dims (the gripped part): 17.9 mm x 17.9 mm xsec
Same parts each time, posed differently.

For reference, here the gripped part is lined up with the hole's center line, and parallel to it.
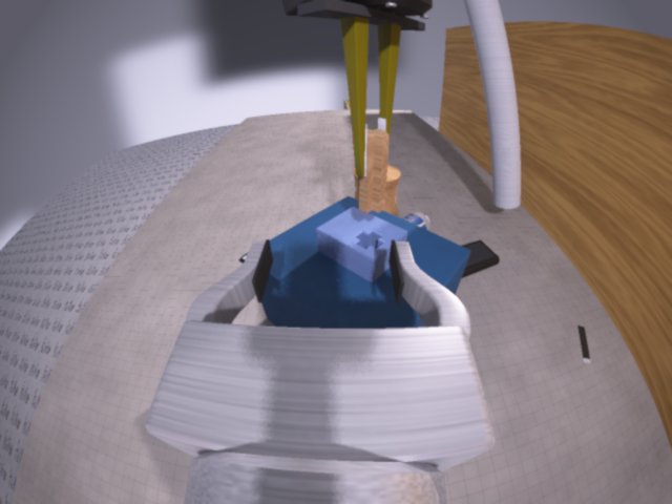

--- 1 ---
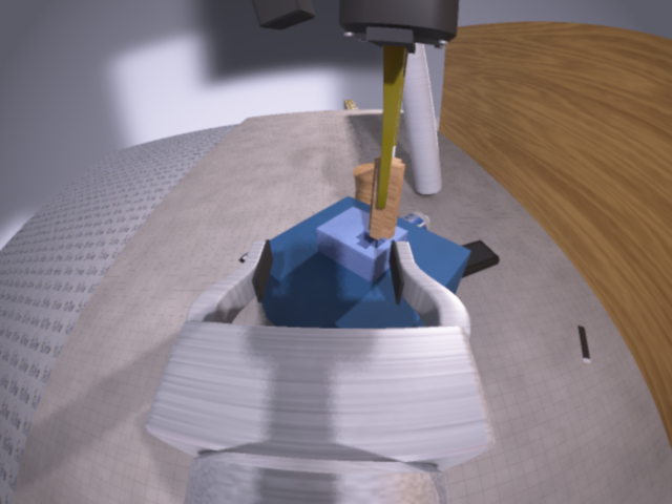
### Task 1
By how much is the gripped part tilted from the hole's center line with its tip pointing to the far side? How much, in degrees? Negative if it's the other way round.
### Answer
-0.6
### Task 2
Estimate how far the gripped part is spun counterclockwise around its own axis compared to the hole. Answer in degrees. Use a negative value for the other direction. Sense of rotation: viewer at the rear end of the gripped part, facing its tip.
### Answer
1.6
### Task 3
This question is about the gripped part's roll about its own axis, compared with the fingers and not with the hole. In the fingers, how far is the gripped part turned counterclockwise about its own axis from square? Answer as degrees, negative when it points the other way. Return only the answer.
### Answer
-25.7
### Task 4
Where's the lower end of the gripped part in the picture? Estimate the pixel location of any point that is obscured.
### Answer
(381, 233)
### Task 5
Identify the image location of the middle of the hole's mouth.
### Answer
(369, 238)

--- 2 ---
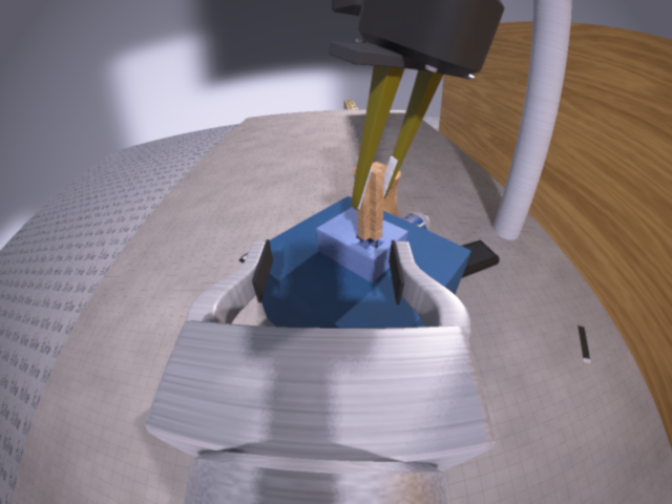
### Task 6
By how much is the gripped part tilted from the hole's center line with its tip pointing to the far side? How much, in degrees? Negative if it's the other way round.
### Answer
3.3
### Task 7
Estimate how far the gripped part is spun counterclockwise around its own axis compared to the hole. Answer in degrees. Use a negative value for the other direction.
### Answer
-10.0
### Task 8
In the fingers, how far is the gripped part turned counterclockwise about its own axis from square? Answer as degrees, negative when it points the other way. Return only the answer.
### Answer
-0.3
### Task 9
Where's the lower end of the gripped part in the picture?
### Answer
(370, 233)
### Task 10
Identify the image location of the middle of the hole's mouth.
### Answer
(369, 238)

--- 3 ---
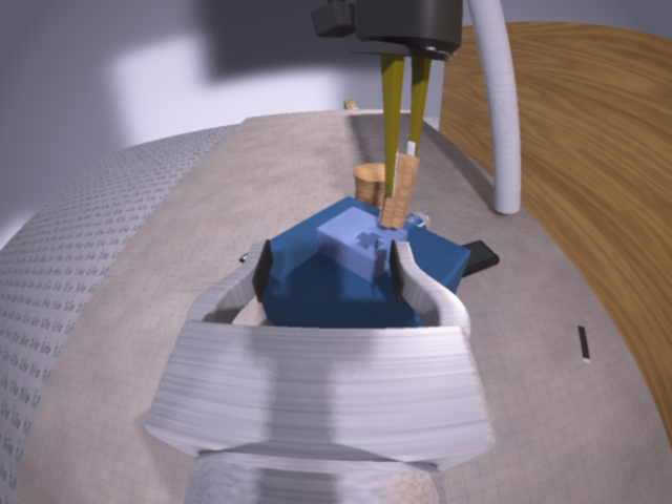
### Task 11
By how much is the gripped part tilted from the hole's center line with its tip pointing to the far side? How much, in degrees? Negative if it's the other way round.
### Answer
-11.7
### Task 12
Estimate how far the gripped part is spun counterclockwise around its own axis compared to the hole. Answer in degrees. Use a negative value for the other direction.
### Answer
1.1
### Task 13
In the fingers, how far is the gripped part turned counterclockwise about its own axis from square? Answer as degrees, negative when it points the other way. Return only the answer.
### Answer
-0.1
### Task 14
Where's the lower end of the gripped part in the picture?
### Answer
(390, 224)
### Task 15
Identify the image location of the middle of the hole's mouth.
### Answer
(369, 238)

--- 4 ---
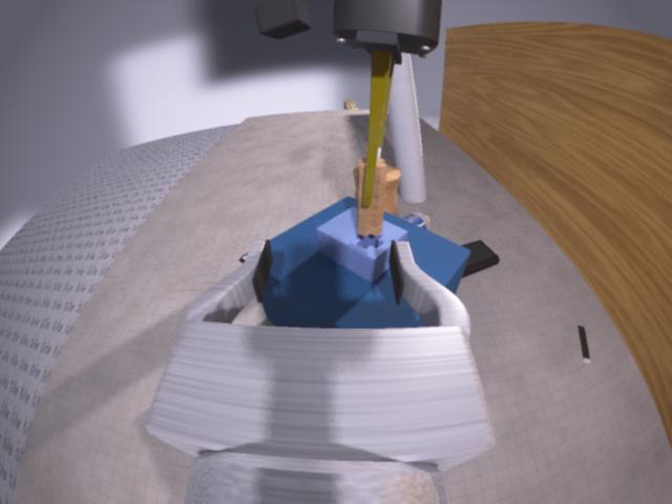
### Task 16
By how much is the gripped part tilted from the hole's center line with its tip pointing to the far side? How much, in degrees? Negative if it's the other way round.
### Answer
0.2
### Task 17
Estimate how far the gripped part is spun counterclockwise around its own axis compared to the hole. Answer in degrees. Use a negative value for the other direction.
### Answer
0.0
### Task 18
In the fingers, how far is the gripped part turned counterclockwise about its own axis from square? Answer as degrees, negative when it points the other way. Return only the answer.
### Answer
-29.2
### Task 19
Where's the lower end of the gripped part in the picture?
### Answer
(369, 230)
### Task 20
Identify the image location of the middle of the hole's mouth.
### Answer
(369, 238)

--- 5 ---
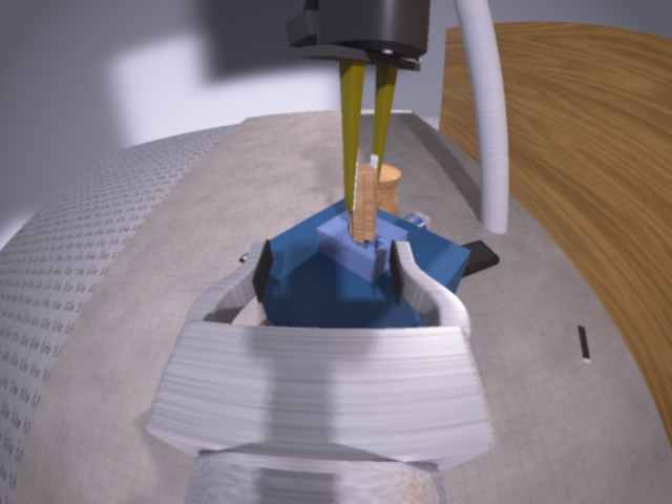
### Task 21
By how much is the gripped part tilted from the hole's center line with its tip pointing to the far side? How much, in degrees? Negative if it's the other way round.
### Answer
-1.5
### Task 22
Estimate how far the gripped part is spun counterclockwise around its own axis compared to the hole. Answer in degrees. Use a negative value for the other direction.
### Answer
14.3
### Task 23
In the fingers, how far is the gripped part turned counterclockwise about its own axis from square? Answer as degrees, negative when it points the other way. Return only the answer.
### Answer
14.1
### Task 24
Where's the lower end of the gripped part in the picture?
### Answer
(362, 236)
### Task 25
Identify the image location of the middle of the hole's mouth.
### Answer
(369, 238)

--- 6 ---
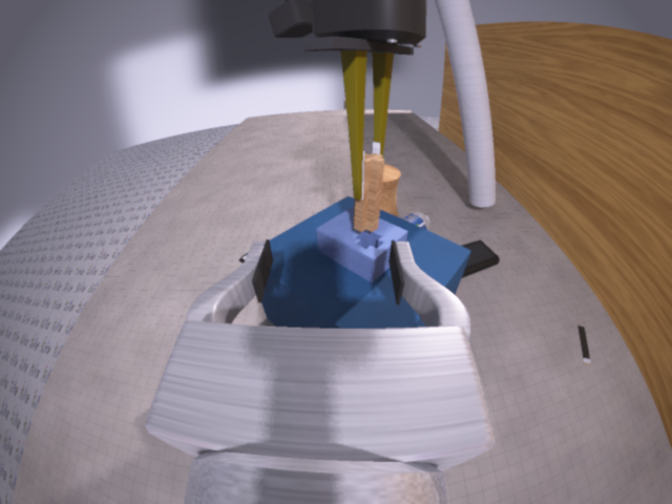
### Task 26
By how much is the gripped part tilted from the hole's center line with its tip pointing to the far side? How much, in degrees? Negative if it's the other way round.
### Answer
-2.4
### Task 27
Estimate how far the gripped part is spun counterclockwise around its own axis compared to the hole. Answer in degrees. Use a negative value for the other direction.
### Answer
-0.6
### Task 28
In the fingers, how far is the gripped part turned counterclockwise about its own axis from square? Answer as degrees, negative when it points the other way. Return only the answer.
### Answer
-7.6
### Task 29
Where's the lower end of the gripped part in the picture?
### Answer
(365, 226)
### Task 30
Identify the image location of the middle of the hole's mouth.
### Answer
(369, 238)

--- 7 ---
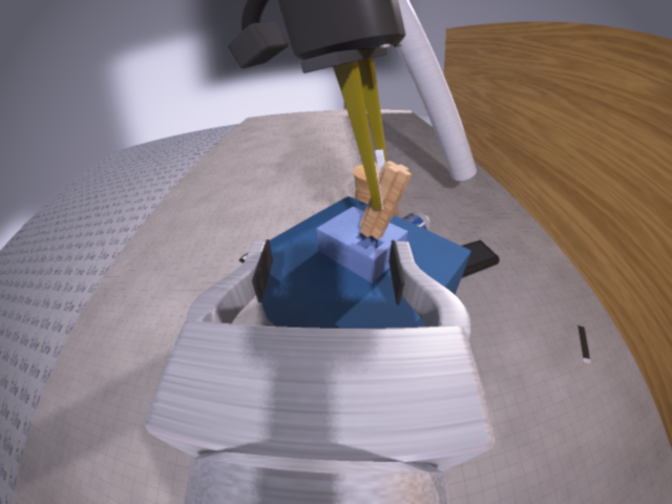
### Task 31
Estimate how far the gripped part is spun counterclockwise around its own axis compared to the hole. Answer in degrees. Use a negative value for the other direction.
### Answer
-1.0
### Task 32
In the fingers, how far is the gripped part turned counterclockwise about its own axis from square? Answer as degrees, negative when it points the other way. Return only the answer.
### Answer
-24.1
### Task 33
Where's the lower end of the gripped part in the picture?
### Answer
(370, 231)
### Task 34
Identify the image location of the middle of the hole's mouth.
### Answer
(369, 238)
